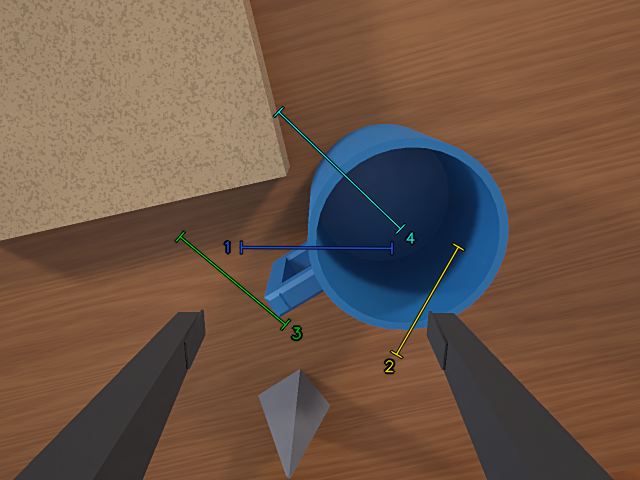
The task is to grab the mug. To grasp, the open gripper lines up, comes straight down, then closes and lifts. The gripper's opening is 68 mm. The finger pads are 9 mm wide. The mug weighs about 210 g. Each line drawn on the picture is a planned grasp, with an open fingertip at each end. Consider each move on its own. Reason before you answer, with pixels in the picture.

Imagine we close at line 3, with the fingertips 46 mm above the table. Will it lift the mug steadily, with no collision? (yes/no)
Open fingertips: (180, 236) and (285, 324)
Way in: clear.
Between the pads: nothing. They close 5 mm to the side of it.
Answer: no

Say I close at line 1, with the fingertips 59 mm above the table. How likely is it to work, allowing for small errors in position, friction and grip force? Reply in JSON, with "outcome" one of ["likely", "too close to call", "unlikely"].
Open fingertips: (241, 247) and (391, 248)
Way in: clear.
The fingers overlap it by 21 mm from their tips.
Width at the pads: 5 mm
Once gripped, the pads press on it about 5° from head-on.
Weight: about 210 g
Center of mass: (380, 217), 33 mm horizontally from the middle of where it's gripped
The pads can hold that.
Answer: {"outcome": "likely"}

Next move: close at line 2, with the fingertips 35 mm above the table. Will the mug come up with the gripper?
Open fingertips: (396, 354) and (458, 246)
Way in: a finger hits the mug at (484, 278).
Answer: No.
